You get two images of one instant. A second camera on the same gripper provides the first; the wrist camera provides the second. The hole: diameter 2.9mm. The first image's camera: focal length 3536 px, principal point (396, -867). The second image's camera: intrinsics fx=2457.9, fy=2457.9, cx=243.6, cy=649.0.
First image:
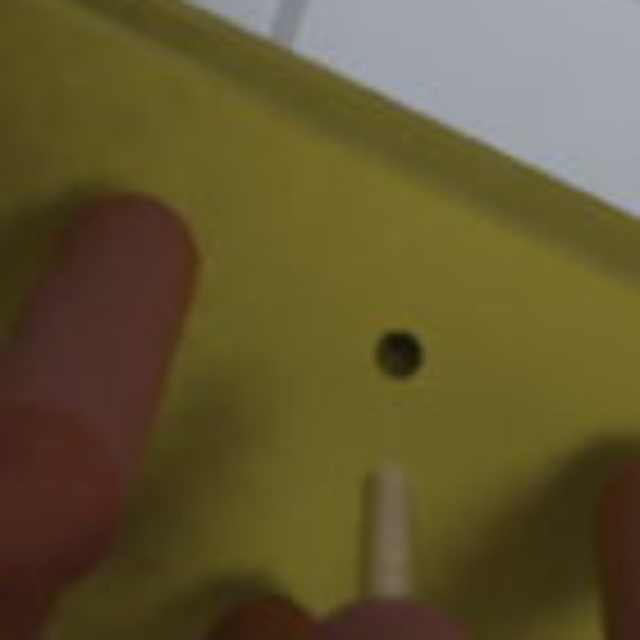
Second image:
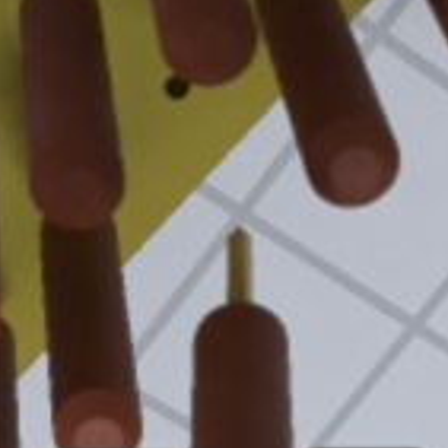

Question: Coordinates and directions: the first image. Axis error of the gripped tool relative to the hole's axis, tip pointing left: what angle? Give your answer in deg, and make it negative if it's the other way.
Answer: 1
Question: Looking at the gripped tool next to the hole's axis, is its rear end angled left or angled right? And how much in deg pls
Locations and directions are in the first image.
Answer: 1° right
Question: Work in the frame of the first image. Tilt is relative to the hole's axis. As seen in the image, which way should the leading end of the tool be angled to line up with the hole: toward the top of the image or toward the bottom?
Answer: bottom
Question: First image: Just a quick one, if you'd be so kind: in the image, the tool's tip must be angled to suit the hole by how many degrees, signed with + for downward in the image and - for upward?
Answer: +5°
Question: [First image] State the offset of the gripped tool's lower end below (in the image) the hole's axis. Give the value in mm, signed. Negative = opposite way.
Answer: -3.7
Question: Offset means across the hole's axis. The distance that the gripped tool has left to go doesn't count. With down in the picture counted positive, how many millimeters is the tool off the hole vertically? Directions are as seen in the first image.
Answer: -3.7 mm
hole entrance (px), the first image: (398, 355)
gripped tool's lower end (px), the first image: (386, 461)
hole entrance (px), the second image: (177, 87)
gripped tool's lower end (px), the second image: (239, 226)
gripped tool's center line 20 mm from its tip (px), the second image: (240, 313)
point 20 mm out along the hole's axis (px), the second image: (191, 155)
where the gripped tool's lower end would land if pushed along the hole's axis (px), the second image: (208, 97)
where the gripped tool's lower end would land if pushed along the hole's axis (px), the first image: (401, 293)
